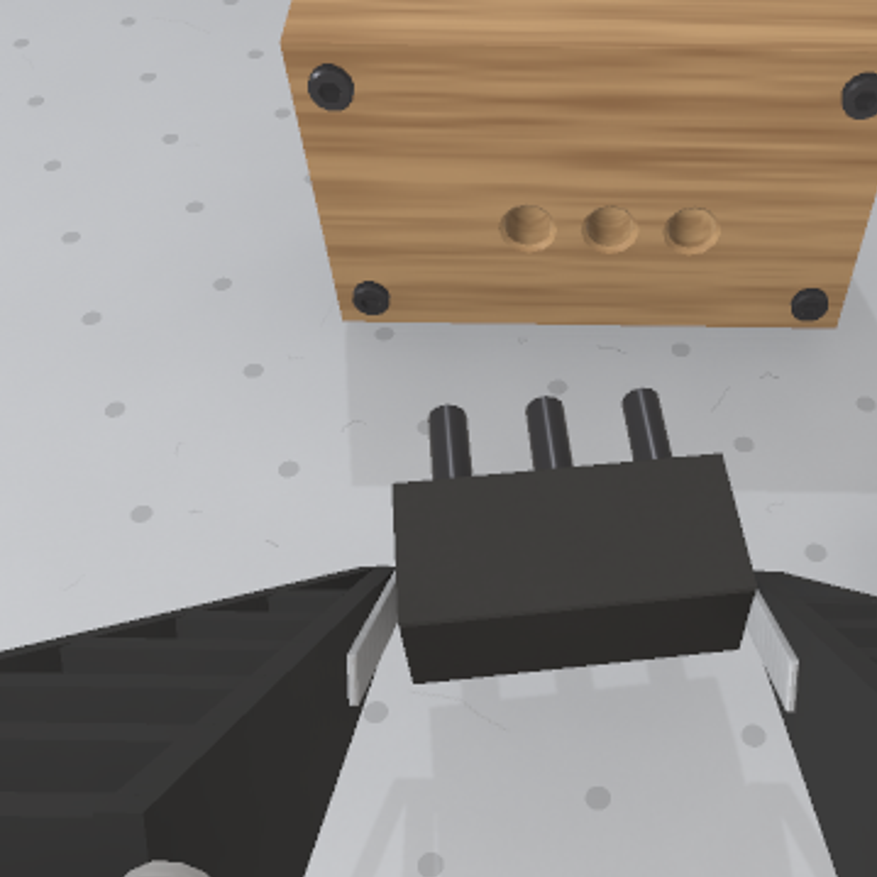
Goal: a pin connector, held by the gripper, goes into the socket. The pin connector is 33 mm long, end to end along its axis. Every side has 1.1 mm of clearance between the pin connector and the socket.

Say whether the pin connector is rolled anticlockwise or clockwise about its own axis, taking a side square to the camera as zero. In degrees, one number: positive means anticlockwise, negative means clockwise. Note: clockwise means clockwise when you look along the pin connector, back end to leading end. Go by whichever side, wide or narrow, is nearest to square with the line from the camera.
-5

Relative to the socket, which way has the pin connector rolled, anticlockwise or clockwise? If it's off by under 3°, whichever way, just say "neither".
neither

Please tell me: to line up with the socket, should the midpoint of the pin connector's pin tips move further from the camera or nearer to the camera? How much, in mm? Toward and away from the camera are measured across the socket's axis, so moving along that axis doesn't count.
3.7 mm further

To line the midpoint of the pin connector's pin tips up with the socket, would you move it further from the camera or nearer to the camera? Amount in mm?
3.7 mm further

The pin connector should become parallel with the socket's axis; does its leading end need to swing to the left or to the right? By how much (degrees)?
8° right
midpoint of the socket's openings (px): [610, 230]
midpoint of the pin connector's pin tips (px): [544, 409]
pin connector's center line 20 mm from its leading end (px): [564, 540]
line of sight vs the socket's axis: 39°
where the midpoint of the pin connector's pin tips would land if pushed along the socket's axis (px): [550, 208]
